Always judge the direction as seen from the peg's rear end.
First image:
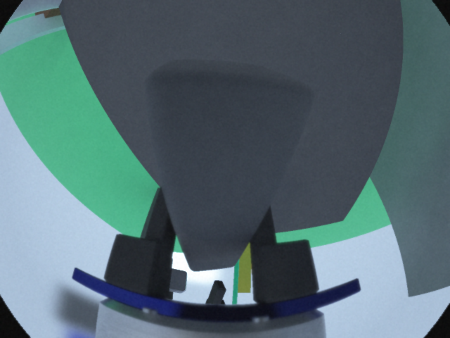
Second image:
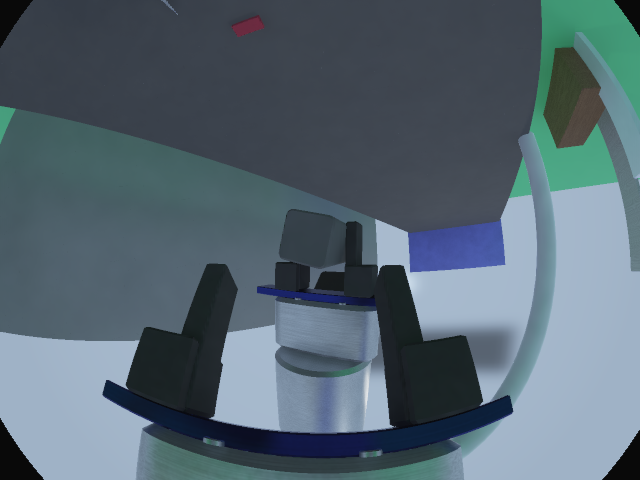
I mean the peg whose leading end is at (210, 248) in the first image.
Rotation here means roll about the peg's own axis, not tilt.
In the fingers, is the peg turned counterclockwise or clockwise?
Counterclockwise
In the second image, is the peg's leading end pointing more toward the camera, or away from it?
Toward
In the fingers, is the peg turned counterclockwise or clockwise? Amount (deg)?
Counterclockwise, 12°
